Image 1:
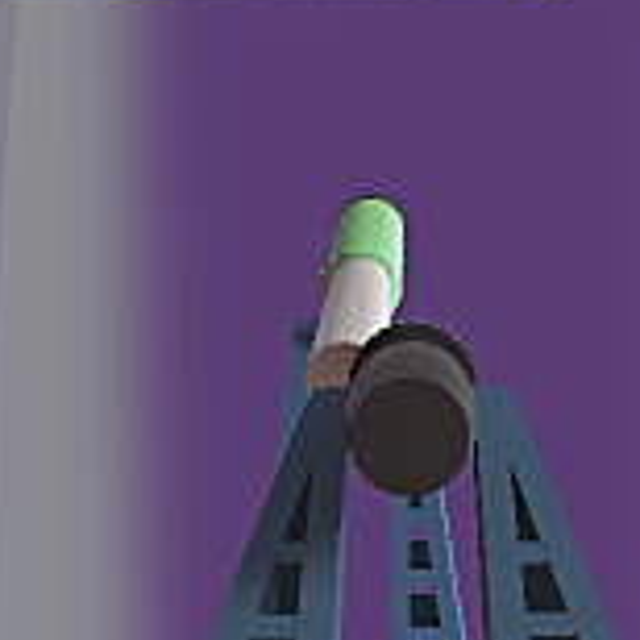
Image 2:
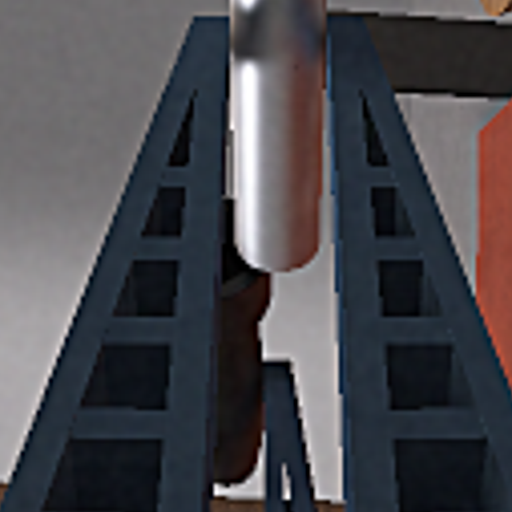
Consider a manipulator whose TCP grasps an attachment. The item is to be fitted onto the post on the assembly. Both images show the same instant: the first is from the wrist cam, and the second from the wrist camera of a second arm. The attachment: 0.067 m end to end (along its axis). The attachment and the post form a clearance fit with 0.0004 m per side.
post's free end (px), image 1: [345, 381]
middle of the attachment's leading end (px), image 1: [412, 380]
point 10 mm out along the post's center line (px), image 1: [342, 401]
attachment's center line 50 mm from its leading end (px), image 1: [410, 417]
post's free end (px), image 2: [278, 240]
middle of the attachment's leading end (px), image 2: [208, 246]
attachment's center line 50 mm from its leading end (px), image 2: [223, 415]
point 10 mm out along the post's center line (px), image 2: [278, 292]
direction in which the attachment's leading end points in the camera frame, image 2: [0.00, -0.66, -0.76]
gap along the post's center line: 2 mm
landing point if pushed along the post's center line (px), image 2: [208, 237]
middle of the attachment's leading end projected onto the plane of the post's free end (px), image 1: [412, 377]
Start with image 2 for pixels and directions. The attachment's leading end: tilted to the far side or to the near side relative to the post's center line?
near side
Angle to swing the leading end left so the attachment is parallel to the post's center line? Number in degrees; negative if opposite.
-1
